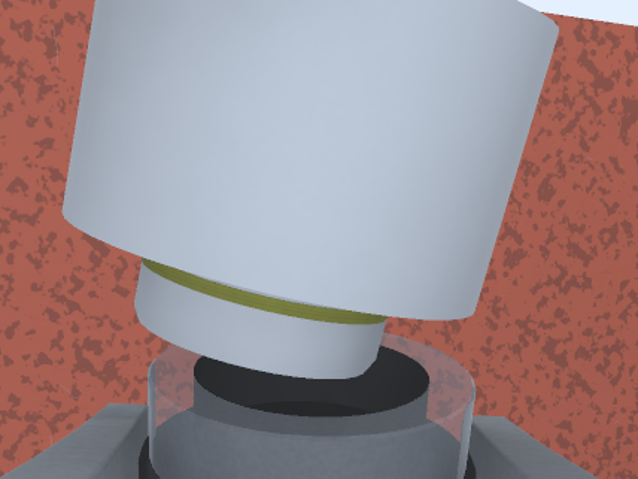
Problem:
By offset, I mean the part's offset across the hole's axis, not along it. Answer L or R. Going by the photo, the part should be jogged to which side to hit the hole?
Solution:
R
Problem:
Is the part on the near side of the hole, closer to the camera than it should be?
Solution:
Yes
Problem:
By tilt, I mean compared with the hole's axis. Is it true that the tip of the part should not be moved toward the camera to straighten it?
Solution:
Yes
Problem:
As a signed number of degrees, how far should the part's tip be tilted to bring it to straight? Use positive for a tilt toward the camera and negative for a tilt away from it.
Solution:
-6°
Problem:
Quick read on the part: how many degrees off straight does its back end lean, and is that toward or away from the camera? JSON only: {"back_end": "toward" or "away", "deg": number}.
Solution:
{"back_end": "away", "deg": 6}
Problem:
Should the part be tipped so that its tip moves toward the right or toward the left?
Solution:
Its tip should move toward the right.
